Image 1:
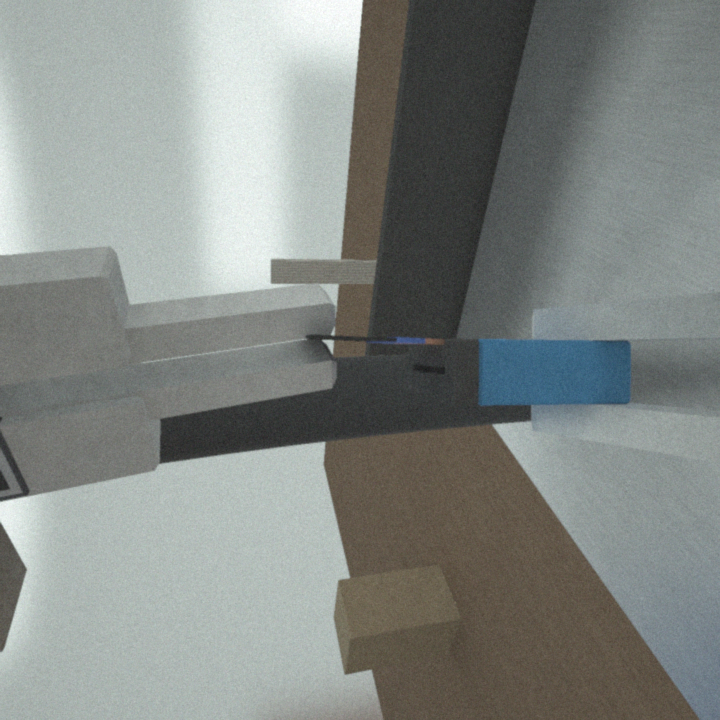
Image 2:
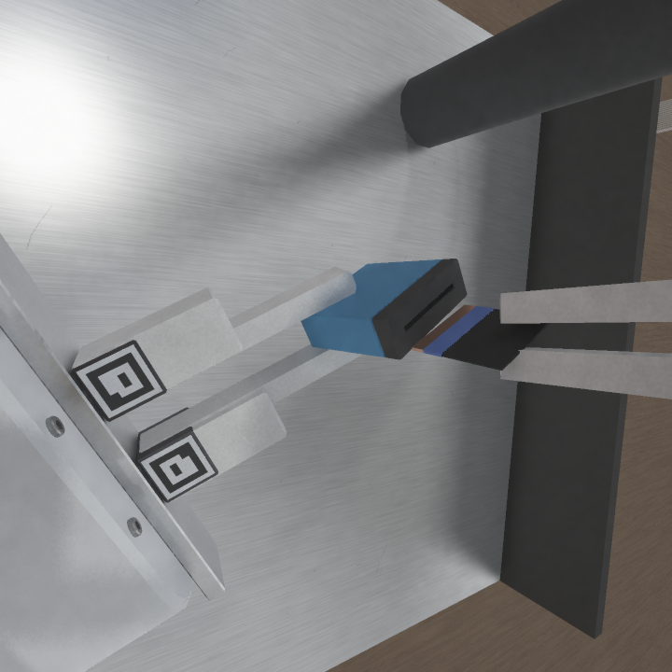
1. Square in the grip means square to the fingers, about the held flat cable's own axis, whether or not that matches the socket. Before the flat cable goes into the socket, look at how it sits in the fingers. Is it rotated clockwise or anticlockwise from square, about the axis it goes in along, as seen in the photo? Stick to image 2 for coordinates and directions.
It's rotated anticlockwise from square.
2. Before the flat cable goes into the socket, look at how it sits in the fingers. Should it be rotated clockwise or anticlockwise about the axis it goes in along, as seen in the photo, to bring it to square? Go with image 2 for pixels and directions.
It should be rotated clockwise.
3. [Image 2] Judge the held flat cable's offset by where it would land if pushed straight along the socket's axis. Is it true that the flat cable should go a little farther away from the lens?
No
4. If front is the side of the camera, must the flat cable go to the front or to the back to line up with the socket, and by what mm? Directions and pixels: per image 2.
To the front, 2.8 mm.
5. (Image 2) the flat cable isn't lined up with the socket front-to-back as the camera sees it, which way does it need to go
forward, toward the camera
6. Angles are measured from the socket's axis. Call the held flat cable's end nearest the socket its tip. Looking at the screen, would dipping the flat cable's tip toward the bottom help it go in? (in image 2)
Yes
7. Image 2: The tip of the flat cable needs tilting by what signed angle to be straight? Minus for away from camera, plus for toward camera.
+4°
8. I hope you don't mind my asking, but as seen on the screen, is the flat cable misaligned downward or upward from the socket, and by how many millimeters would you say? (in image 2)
Downward, 5.5 mm
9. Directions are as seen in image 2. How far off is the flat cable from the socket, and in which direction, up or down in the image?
5.5 mm down
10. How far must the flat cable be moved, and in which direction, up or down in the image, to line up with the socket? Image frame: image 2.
5.5 mm up
